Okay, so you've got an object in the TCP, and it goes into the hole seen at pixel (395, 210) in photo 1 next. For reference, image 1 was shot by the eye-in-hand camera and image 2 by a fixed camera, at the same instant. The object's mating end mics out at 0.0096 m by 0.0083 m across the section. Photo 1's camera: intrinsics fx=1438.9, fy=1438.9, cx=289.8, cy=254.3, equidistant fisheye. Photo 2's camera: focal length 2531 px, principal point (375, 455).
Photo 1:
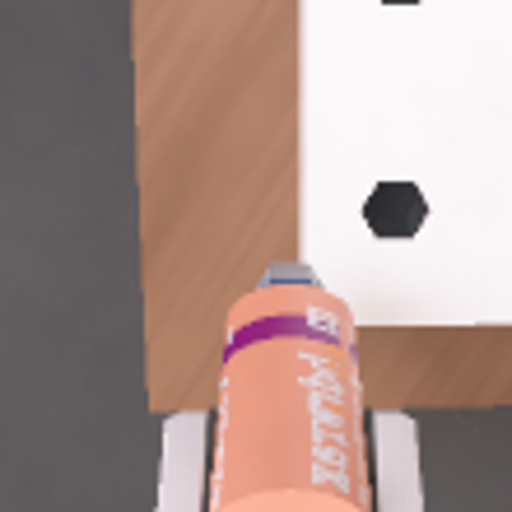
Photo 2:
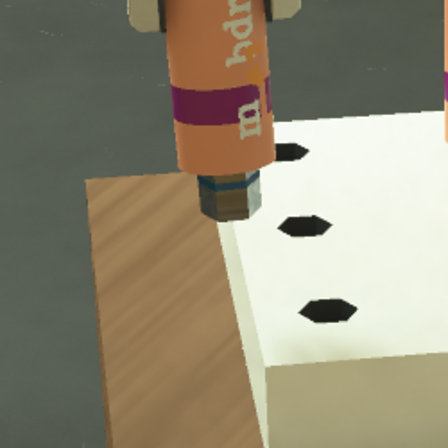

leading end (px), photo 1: (290, 293)
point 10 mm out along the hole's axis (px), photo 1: (403, 238)
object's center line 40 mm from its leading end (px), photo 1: (290, 463)
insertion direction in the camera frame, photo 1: [-0.04, -0.39, 0.92]
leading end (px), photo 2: (231, 210)
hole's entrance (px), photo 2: (328, 310)
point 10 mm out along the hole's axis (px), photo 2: (326, 254)
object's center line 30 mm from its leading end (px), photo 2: (215, 27)
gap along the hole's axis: 20.1 mm
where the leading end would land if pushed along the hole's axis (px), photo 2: (237, 325)
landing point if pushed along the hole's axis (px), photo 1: (285, 231)

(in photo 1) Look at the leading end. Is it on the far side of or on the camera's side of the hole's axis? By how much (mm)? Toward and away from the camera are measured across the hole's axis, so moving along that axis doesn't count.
far side, 0.1 mm

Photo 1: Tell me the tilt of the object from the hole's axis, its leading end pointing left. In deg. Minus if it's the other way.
-2

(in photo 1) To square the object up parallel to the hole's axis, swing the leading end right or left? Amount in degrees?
left, 2°

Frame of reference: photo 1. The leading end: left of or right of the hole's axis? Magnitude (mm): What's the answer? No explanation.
left, 15.3 mm

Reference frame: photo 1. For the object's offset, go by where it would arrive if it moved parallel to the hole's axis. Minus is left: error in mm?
-15.3 mm

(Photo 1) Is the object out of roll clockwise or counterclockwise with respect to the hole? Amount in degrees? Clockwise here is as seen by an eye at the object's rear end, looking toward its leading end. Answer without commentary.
0°

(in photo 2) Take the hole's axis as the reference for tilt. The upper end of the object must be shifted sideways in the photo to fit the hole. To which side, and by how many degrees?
Right, 2°

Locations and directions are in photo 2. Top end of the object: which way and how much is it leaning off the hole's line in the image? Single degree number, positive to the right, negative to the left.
-2°
